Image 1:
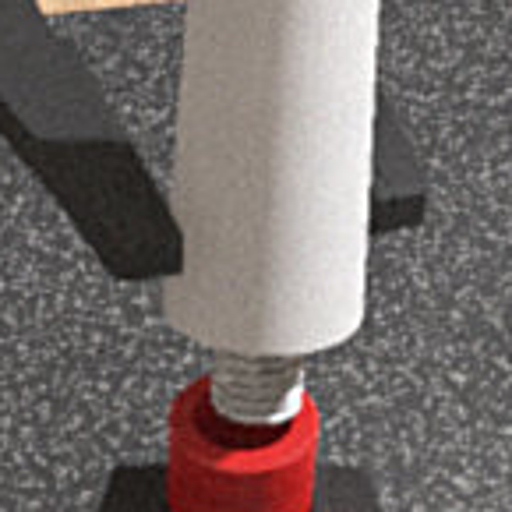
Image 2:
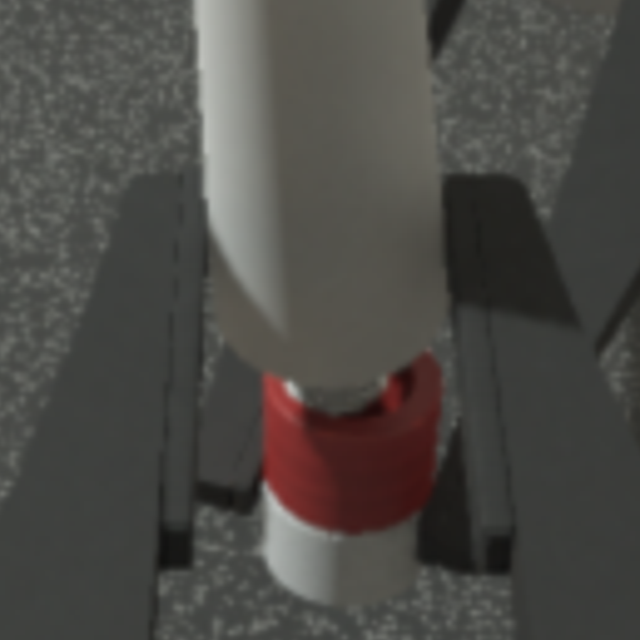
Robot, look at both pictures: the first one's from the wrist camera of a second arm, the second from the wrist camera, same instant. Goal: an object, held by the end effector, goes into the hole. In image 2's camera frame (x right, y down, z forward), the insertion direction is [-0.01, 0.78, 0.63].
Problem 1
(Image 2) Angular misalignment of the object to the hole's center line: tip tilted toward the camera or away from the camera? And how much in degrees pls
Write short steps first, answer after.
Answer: Tip at [336, 373]
30 mm back along its center line: [320, 149]
If it were straight, that would be at [349, 108]
The difference has a component of 37.3 px toward the camera
At about 7.08 px/mm, that's 37.3 / 7.08 = 5.3 mm
Its back end leans asin(5.3 / 30) = 10° that way, so its tip points away from the camera
So: 10° away
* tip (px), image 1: [255, 401]
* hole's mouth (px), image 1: [242, 415]
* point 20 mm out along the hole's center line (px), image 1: [249, 268]
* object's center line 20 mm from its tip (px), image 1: [266, 233]
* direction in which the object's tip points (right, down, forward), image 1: [-0.03, 0.82, 0.58]
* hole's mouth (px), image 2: [354, 375]
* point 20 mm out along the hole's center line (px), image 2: [363, 207]
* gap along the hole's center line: 1.0 mm
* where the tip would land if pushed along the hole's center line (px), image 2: [336, 380]
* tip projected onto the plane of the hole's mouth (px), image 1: [255, 408]

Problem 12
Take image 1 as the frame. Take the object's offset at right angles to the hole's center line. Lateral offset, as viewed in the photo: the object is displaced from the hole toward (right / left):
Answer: Right

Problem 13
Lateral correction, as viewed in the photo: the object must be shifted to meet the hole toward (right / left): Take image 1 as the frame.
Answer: Left
